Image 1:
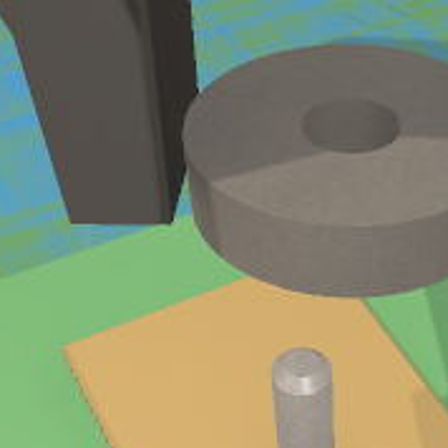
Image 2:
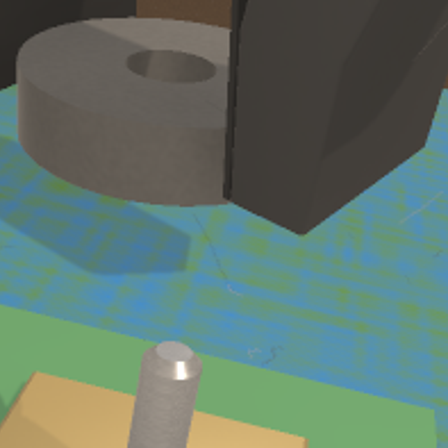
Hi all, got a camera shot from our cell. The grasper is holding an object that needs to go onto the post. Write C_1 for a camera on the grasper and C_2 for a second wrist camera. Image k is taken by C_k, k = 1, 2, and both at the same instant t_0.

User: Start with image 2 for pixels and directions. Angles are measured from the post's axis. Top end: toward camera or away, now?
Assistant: toward
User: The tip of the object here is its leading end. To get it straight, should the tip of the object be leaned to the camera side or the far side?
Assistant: Lean it 4° to the camera side.
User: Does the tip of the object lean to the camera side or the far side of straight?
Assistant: It leans to the far side, by 4°.
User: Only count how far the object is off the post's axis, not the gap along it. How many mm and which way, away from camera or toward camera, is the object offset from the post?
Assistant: 3.1 mm away from the camera.
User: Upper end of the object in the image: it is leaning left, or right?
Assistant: left
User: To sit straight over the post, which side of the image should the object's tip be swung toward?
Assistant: Left
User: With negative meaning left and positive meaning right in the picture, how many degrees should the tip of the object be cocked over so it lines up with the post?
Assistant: -4°
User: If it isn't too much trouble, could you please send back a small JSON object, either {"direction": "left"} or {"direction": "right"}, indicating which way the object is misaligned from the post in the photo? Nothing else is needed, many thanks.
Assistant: {"direction": "left"}
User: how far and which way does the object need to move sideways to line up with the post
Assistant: 5.6 mm right
